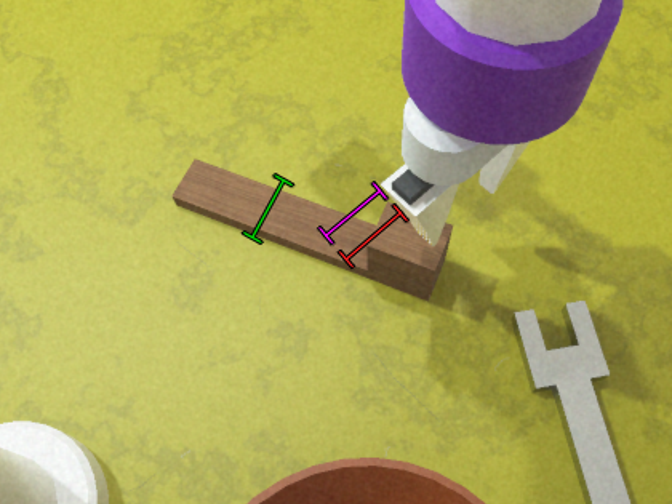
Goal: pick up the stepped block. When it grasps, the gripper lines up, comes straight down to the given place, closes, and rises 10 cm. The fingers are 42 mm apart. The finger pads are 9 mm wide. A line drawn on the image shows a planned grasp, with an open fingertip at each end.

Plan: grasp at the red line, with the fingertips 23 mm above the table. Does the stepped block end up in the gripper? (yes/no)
no
